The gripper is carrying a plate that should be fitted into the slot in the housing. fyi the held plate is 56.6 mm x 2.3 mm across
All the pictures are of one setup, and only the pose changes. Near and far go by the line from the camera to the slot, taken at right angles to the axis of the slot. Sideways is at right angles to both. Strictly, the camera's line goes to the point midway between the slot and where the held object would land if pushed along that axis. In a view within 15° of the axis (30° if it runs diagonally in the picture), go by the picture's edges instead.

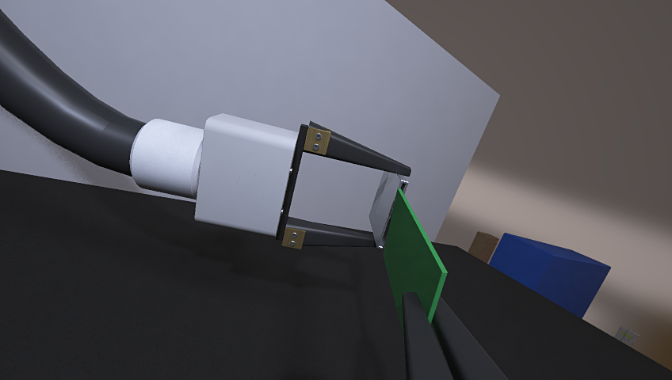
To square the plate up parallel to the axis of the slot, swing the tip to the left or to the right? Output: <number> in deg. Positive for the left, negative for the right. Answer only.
1
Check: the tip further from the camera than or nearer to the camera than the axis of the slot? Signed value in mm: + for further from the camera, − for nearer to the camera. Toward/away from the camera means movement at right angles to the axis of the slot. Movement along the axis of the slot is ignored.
-1.5
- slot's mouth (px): (392, 216)

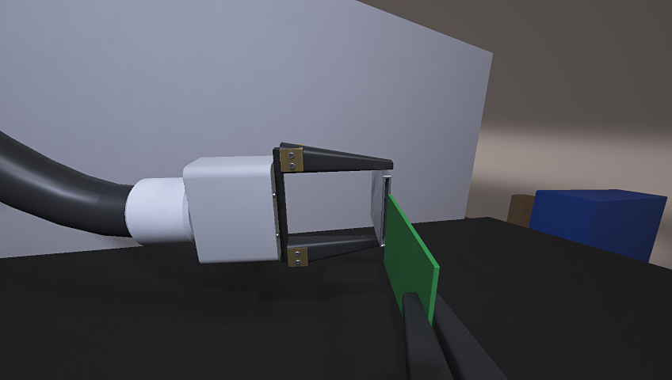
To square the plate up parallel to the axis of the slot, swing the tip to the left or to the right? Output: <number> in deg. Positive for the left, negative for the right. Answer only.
-2
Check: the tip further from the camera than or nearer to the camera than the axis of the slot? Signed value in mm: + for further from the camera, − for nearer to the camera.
8.0
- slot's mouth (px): (385, 213)

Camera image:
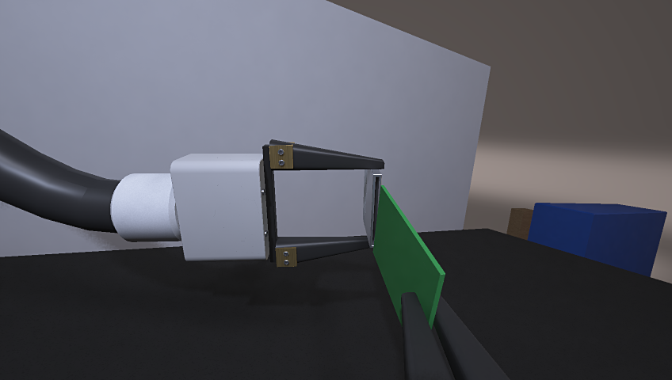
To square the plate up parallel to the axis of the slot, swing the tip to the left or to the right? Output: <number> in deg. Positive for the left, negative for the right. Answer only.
-4
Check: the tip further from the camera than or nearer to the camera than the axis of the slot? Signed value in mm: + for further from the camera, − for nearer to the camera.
2.7
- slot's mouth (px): (375, 212)

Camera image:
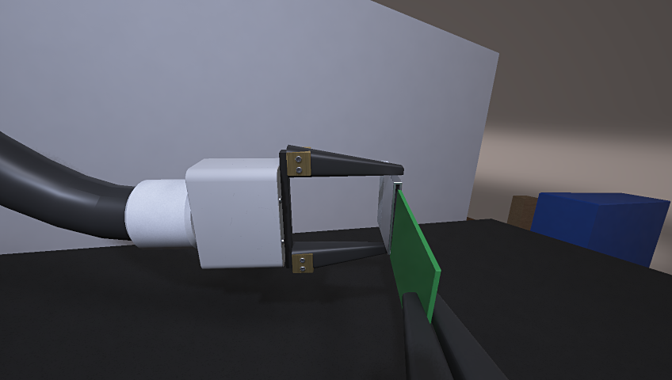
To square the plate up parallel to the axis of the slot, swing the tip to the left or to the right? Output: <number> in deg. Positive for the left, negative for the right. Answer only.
2
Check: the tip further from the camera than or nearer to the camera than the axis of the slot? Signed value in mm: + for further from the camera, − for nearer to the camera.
2.6
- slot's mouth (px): (394, 220)

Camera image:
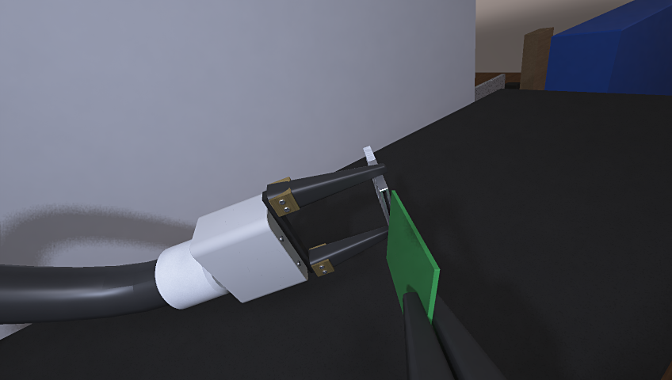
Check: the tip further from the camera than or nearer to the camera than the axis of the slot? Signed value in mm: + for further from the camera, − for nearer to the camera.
-2.0
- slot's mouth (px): (391, 217)
